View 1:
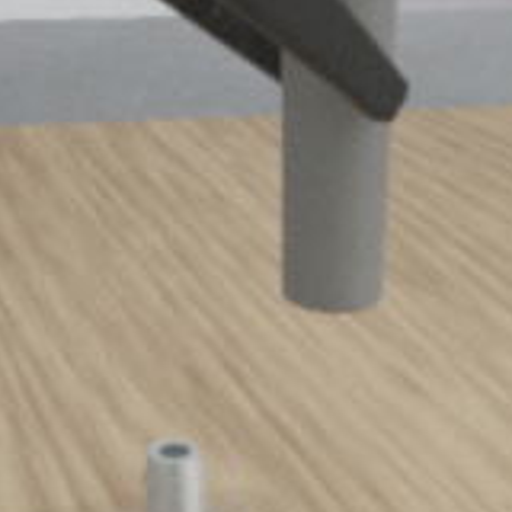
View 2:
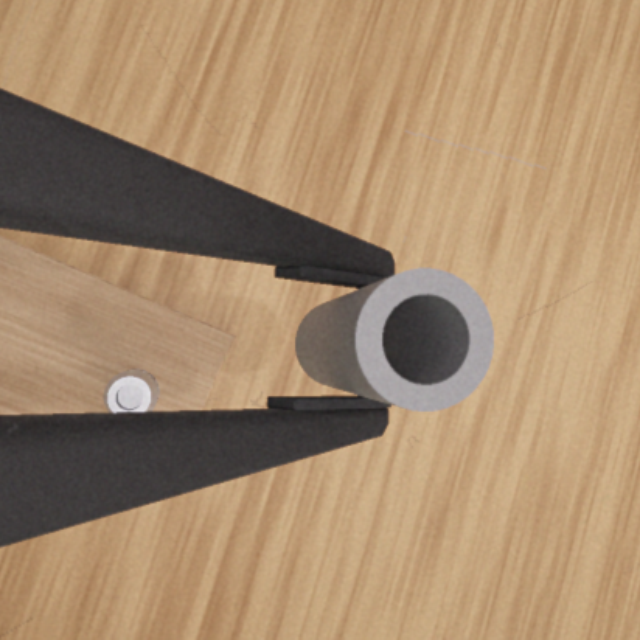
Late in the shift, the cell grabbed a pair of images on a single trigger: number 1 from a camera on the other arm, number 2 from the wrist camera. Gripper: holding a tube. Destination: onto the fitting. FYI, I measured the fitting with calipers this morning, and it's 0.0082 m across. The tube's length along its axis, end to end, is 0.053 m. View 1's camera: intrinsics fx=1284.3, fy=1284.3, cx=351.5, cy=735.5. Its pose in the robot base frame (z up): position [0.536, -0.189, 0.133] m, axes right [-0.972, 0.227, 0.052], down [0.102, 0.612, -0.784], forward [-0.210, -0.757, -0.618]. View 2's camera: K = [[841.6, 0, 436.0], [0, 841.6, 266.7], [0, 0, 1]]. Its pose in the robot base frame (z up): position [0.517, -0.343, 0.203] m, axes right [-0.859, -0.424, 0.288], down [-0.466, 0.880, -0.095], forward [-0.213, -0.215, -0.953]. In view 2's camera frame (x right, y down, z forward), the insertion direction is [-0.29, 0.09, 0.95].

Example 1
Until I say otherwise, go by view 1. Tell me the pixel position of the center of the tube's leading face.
(332, 295)

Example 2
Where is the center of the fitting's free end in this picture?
(174, 450)

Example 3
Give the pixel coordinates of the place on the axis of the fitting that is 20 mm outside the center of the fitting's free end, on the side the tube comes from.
(168, 286)

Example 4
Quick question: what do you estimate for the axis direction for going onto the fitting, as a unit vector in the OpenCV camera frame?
[-0.05, 0.78, 0.62]

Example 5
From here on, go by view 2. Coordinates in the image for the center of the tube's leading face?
(338, 343)

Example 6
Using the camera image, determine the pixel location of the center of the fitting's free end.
(129, 397)

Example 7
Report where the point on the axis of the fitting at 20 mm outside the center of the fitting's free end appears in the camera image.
(120, 405)

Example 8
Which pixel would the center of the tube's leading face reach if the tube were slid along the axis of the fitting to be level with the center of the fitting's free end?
(327, 344)

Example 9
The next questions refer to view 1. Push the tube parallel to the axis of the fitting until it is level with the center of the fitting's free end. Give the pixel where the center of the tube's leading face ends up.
(329, 373)

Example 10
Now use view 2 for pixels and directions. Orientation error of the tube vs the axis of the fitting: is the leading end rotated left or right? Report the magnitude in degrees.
Right, 1°

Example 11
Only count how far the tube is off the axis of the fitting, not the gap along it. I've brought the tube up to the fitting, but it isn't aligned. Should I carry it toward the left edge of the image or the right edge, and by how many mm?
The left edge, 30.8 mm

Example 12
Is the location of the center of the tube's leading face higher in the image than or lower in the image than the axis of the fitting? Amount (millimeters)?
Higher, 8.3 mm

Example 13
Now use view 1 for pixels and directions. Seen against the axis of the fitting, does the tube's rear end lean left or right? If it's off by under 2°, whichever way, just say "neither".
neither
